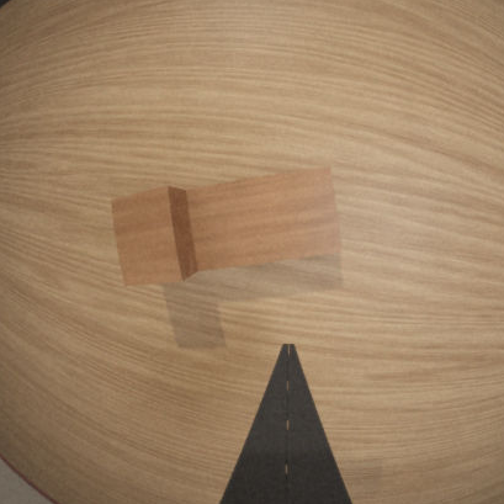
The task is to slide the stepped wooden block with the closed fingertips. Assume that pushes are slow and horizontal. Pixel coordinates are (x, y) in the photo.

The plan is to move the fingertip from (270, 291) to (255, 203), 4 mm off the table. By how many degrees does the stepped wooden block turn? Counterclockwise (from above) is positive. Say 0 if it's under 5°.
33
